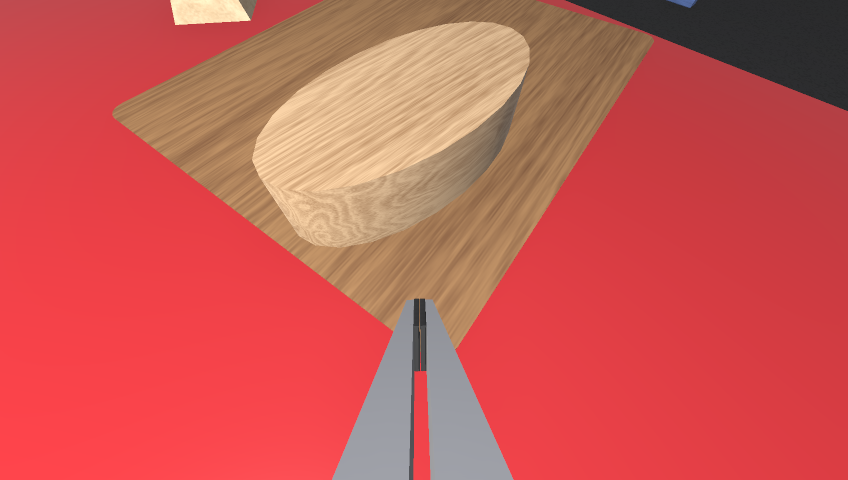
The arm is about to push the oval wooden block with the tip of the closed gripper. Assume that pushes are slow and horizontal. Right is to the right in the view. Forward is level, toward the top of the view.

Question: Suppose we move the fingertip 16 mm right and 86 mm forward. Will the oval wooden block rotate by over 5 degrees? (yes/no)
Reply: yes

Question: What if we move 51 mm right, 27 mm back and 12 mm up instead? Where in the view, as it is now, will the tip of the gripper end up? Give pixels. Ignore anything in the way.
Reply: (590, 396)

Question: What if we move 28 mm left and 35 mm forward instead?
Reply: (355, 237)

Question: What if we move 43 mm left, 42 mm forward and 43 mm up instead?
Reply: (286, 151)
